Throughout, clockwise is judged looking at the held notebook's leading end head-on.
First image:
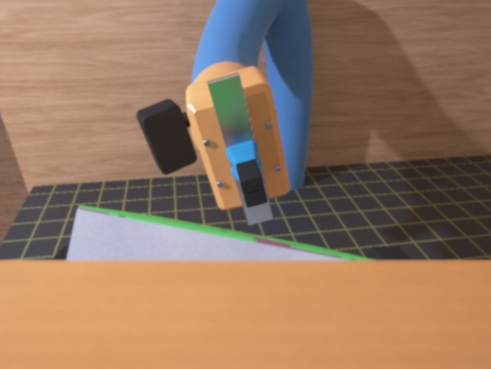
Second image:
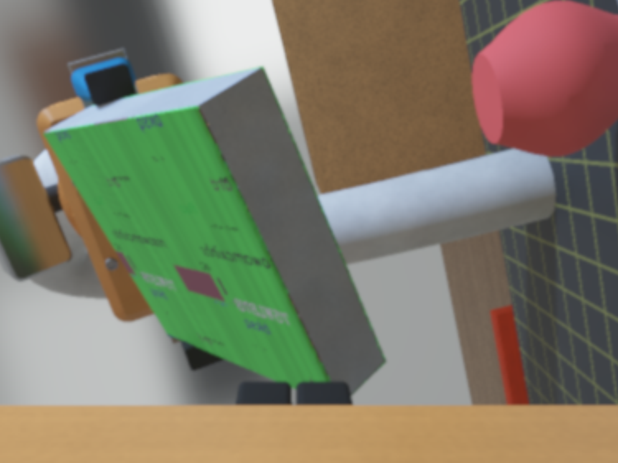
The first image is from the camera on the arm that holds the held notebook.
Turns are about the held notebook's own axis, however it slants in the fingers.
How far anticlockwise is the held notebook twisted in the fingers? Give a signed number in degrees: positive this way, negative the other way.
+11

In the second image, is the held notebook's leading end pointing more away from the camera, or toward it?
Toward
